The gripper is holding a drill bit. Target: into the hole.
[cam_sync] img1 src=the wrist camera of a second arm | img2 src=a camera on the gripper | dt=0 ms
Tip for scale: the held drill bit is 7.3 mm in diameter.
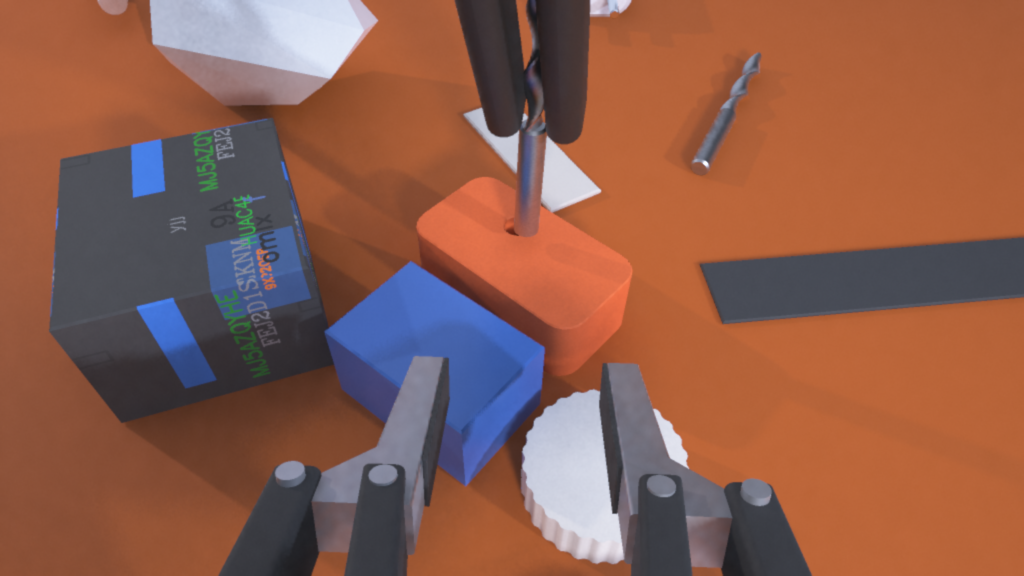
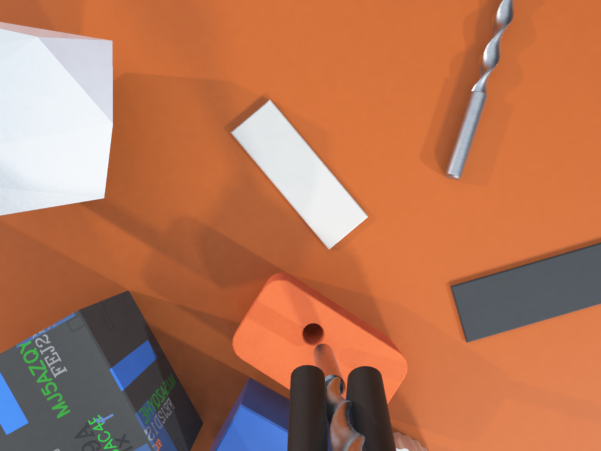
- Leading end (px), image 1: (526, 230)
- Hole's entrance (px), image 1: (517, 225)
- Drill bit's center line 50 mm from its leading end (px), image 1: (536, 79)
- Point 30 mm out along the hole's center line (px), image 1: (519, 146)
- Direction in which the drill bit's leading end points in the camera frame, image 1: [-0.04, 0.67, 0.74]
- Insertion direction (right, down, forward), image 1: [-0.01, 0.65, 0.76]
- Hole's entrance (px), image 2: (313, 334)
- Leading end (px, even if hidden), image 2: (322, 353)
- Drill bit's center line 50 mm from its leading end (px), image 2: (338, 407)
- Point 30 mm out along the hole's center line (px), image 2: (316, 359)
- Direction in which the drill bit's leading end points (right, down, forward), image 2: [-0.02, 0.02, 1.00]
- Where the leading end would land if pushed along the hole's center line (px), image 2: (322, 349)
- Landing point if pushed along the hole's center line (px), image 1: (525, 240)

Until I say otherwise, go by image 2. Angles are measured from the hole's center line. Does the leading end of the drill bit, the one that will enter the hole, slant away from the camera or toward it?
away

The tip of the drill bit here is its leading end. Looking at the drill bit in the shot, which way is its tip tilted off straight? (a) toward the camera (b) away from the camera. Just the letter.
b

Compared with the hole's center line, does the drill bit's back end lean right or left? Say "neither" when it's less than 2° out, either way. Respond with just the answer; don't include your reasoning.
neither

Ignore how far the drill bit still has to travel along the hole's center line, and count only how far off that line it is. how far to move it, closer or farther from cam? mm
closer, 6 mm
